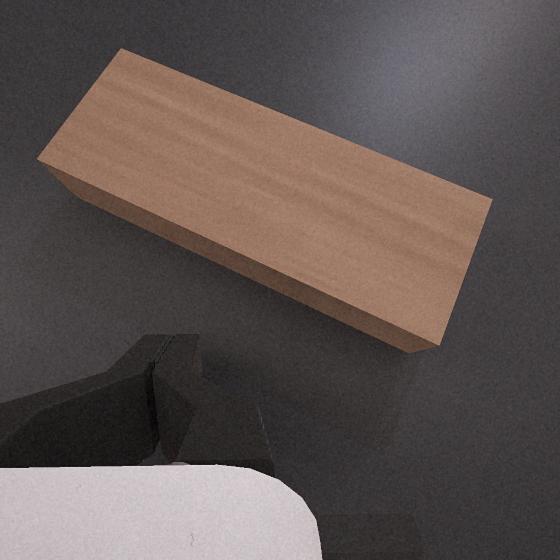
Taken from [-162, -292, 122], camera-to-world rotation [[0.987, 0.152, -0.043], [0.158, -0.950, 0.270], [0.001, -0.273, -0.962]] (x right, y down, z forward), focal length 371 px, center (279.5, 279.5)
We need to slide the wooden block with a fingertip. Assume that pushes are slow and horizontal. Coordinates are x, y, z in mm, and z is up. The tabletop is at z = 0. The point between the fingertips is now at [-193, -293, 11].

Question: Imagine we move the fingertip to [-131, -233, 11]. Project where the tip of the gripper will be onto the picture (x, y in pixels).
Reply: [401, 216]

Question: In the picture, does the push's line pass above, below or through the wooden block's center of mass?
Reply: Below it

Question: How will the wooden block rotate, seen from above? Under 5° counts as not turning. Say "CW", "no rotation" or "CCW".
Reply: CCW

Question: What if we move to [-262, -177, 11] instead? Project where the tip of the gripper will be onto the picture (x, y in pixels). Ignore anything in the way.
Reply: [70, 36]

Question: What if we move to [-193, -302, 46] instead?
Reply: [113, 411]
